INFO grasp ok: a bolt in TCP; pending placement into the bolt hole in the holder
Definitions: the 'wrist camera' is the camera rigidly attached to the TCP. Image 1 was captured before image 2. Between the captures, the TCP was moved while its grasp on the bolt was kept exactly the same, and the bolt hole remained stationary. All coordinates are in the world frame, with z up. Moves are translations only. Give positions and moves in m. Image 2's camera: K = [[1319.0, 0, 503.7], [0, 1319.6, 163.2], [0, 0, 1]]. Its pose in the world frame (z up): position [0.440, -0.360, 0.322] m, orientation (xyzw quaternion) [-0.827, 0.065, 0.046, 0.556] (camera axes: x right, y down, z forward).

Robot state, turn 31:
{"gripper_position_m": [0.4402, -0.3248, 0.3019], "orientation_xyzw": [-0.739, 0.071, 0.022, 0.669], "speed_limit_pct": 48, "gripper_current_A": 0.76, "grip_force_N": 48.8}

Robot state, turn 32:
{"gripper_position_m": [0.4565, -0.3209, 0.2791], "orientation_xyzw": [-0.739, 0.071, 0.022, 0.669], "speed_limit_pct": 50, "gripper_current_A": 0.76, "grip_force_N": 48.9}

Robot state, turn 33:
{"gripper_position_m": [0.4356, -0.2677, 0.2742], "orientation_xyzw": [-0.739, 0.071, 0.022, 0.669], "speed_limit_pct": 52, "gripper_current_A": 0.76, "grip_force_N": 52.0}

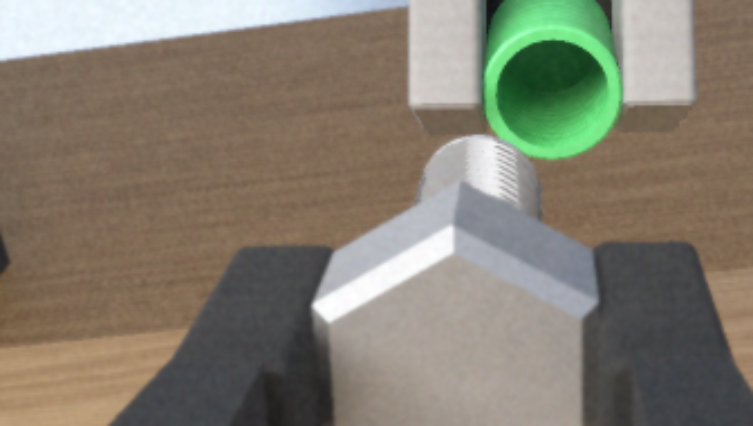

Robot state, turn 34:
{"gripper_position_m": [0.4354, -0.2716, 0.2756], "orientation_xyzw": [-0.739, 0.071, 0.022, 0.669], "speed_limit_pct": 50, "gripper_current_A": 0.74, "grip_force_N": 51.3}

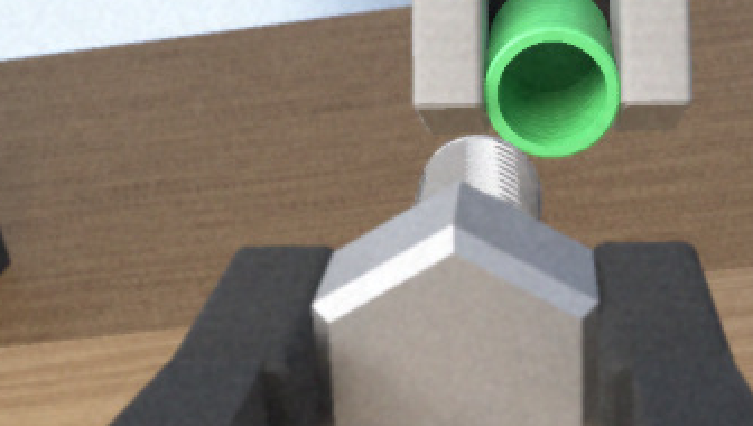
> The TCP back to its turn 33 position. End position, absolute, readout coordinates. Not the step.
[0.4356, -0.2677, 0.2742]
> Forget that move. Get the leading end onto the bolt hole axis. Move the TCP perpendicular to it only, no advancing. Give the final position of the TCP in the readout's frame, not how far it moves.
[0.4429, -0.2721, 0.2753]
